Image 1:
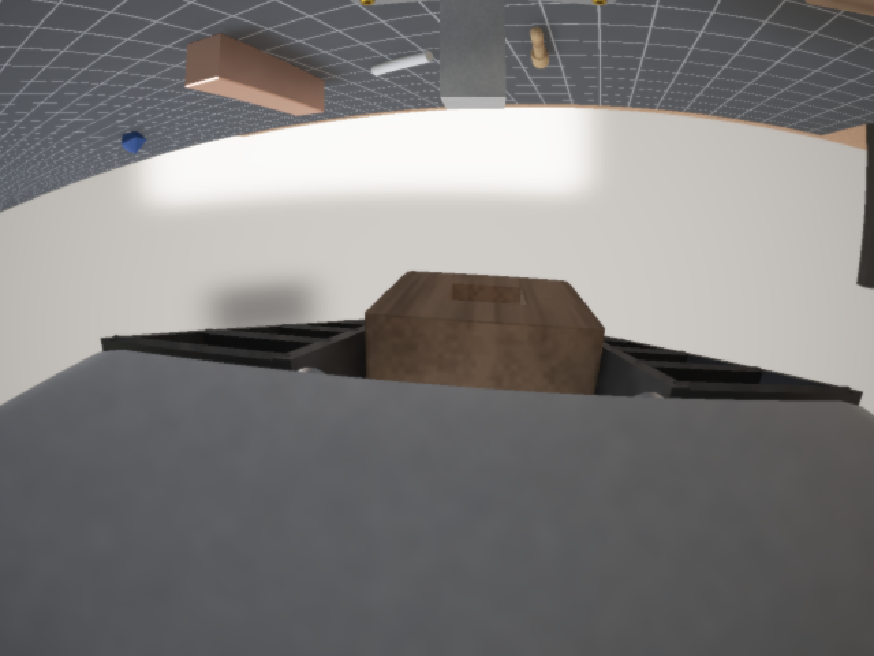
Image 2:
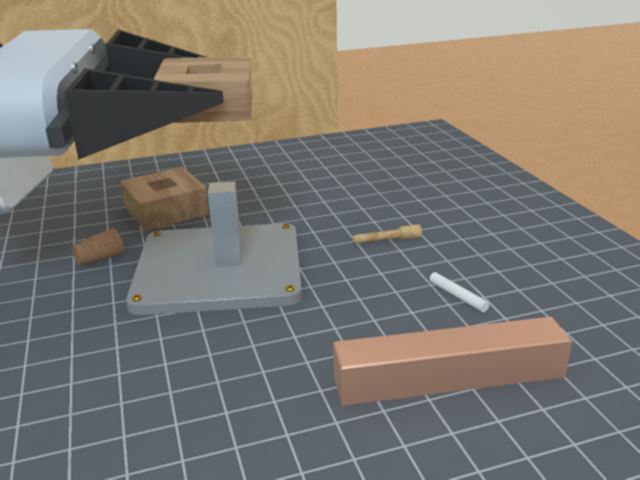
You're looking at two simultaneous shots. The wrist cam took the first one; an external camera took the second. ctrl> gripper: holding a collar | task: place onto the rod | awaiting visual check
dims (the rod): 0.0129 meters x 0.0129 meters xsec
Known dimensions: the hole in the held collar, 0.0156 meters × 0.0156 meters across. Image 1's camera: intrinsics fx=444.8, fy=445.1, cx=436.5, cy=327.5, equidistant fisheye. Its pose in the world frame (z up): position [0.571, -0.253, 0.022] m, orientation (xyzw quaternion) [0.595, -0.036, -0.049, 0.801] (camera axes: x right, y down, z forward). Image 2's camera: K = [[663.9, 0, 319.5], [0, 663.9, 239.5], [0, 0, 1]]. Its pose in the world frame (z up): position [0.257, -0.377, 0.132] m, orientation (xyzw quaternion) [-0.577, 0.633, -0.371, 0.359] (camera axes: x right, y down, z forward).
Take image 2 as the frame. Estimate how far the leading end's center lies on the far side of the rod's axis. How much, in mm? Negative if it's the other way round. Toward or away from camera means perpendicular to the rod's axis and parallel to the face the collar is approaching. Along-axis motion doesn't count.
3

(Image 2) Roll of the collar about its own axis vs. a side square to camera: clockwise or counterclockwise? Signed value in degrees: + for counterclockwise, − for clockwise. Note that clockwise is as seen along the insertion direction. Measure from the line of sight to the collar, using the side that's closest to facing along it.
-6

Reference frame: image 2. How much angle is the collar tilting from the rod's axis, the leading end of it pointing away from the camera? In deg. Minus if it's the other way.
2

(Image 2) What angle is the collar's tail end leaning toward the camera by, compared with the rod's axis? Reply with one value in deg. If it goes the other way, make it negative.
2

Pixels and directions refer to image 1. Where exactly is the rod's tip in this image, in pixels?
[474, 103]

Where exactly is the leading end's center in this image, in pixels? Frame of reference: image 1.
[486, 293]

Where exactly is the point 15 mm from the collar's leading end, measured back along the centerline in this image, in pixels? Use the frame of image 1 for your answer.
[482, 359]

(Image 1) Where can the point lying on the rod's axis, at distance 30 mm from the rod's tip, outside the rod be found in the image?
[473, 242]

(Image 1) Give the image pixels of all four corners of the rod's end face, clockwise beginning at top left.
[439, 97], [506, 97], [504, 109], [446, 109]

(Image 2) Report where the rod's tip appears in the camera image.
[221, 187]

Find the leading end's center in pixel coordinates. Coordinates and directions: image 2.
[207, 107]

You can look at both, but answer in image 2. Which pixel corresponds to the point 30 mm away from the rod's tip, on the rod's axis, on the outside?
[215, 129]

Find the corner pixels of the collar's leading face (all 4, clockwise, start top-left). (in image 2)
[168, 95], [252, 92], [251, 120], [157, 123]

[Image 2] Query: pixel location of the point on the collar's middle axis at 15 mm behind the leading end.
[204, 76]

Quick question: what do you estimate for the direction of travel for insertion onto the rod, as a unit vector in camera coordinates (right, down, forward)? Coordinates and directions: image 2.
[0.03, 0.88, 0.47]

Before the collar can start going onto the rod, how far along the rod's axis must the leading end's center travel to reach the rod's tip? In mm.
40 mm

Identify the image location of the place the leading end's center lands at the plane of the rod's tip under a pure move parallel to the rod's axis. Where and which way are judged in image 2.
[216, 185]

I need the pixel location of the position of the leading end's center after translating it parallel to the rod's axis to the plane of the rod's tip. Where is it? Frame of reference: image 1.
[489, 100]
